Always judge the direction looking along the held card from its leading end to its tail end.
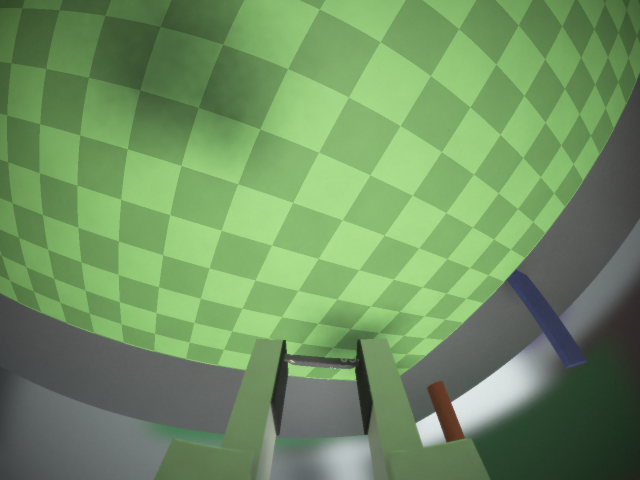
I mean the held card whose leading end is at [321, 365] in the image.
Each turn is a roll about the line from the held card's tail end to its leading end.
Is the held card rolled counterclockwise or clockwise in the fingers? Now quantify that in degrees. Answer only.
Counterclockwise, 5°
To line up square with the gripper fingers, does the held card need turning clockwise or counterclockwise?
Clockwise
